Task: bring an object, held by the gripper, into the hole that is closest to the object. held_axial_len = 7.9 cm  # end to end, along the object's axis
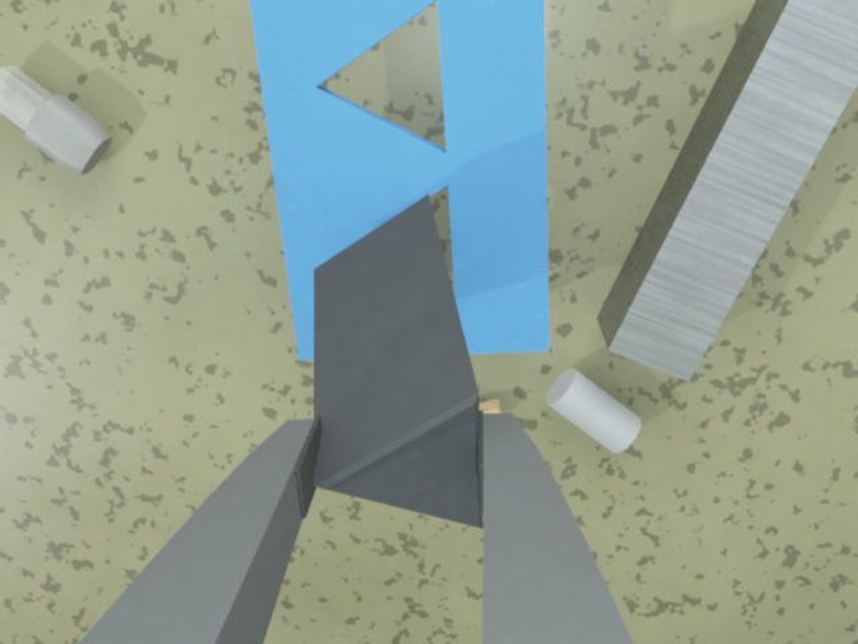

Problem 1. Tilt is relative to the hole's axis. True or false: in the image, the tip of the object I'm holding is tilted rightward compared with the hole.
False
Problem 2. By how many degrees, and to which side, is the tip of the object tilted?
14° to the left
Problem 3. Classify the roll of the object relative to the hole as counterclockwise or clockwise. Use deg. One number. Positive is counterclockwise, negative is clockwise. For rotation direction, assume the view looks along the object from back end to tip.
0
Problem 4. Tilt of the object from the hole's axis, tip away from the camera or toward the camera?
Toward
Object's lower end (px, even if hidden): (392, 258)
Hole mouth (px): (412, 254)
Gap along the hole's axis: 8 mm
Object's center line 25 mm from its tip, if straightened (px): (382, 289)
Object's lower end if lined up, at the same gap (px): (410, 263)
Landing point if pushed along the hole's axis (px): (395, 249)
